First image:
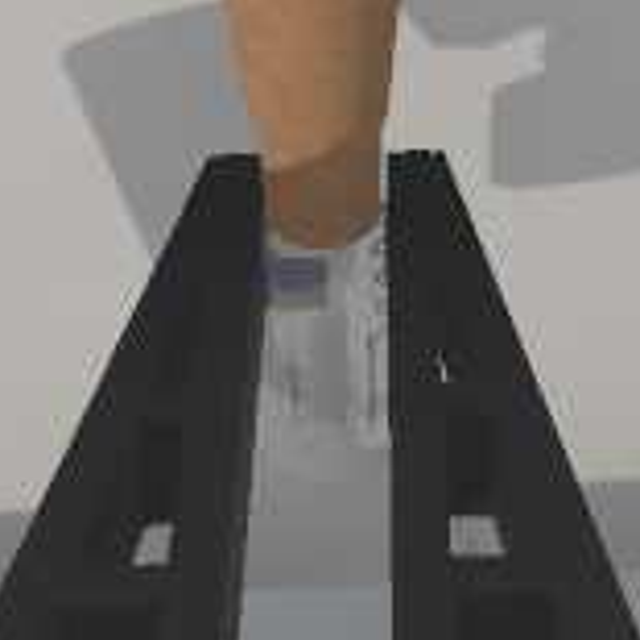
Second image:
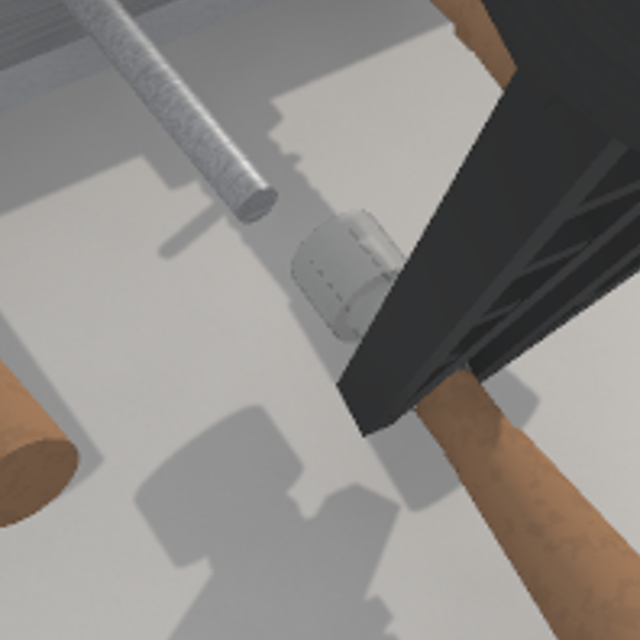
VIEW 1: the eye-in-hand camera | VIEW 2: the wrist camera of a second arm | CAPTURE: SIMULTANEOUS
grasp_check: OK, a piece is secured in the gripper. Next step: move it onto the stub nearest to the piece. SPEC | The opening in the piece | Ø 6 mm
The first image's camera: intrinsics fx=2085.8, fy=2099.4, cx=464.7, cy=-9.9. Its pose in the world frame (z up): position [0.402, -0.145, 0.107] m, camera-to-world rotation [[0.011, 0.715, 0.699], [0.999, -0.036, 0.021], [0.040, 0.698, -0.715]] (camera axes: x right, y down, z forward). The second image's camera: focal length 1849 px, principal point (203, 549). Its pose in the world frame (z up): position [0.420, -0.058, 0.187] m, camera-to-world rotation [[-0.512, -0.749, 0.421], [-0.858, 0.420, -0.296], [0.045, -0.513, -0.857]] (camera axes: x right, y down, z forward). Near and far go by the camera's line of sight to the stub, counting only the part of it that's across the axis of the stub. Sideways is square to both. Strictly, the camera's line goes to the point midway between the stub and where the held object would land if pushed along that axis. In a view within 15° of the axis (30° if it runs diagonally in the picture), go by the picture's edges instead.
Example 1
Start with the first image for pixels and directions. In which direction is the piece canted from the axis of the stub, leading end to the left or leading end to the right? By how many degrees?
3° left

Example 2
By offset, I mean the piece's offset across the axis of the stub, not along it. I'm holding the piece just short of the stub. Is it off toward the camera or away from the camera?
It's off away from the camera.

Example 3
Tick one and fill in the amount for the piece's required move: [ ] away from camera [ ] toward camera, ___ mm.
Toward camera, 6.1 mm

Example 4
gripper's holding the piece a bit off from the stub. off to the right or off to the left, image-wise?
to the left

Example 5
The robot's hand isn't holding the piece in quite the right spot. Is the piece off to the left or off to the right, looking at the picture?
It's off to the left.
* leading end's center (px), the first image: (335, 416)
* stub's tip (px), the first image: (437, 521)
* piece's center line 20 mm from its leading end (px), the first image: (326, 246)
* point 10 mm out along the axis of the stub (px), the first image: (432, 445)
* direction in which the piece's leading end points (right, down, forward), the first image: [-0.01, 0.71, 0.70]
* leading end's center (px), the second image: (332, 247)
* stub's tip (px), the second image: (257, 205)
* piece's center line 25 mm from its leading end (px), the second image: (446, 397)
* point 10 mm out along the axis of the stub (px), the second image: (304, 262)
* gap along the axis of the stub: 6.1 mm
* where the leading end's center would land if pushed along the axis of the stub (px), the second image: (304, 213)
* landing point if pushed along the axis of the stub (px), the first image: (341, 462)
